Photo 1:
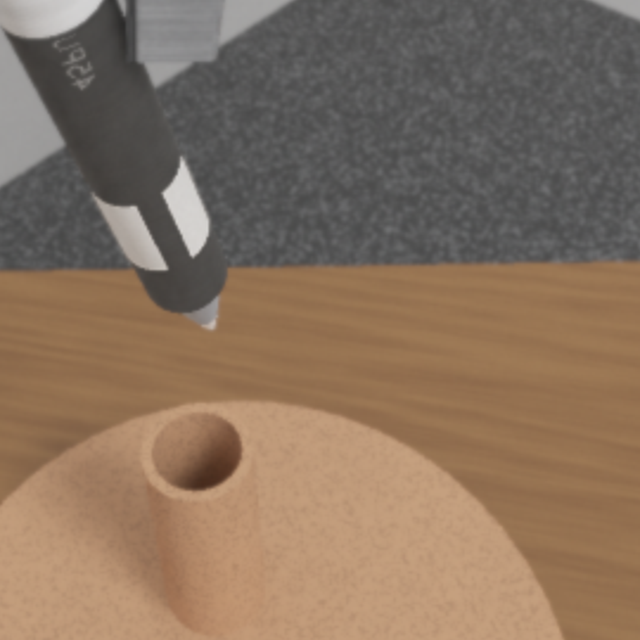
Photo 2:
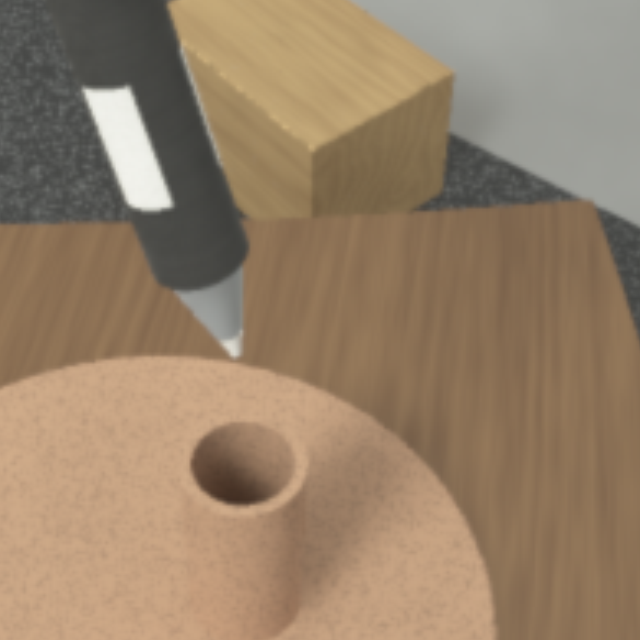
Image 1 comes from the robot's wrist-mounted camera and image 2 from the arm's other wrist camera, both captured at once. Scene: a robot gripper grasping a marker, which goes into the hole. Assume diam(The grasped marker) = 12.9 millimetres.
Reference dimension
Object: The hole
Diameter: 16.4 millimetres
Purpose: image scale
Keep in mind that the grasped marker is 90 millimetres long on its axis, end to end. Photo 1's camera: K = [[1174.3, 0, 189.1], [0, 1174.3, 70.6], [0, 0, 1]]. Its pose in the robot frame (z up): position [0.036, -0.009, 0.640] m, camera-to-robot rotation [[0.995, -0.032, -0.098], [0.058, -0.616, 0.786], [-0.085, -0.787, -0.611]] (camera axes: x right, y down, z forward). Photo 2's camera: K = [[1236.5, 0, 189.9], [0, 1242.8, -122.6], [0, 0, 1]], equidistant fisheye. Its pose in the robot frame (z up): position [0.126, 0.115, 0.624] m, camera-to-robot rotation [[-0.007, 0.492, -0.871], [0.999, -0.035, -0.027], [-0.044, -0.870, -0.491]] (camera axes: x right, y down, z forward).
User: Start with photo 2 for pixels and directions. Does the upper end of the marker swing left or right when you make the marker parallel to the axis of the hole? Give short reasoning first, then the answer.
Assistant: Bottom at (236, 353)
50 mm back along its center line: (121, 43)
If it were straight, that would be at (227, 62)
The difference has a component of 108.3 px left
At about 9.01 px/mm, that's 108.3 / 9.01 = 12.0 mm
Its upper end leans asin(12.0 / 50) = 14° that way, so its bottom points right
So: right
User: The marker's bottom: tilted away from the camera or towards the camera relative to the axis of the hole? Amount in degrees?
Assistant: 8 degrees towards
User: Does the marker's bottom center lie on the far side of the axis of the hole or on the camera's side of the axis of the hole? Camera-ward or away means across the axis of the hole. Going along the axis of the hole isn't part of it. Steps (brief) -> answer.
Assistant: Photo 2: bottom at (236, 353), hole at (242, 462)
Photo 1: bottom at (210, 326), hole at (197, 450)
Let g be the gap along the axis, d the offset away from photo 2's camera, and s the offset to the right in photo 2
s ≈ -0.4 mm
In photo 2 it looks 14.9 mm out along the axis: 0.55 g + 0.83 d = 14.9
In photo 1 it looks 4.9 mm across the axis (right is positive): -0.99 d + 0.17 s = 4.9
Solving: g = 34.7 mm, d = -5.0 mm
So: camera's side
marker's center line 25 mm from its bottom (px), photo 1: (174, 250)
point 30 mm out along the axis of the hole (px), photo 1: (182, 342)
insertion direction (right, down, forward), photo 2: [0.04, 0.87, 0.49]
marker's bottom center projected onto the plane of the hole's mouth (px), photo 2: (240, 489)
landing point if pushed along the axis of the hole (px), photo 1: (225, 452)
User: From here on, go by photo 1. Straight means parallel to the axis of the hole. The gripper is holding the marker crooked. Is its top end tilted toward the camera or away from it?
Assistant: toward
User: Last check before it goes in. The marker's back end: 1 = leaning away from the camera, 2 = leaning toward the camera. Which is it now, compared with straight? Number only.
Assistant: 2
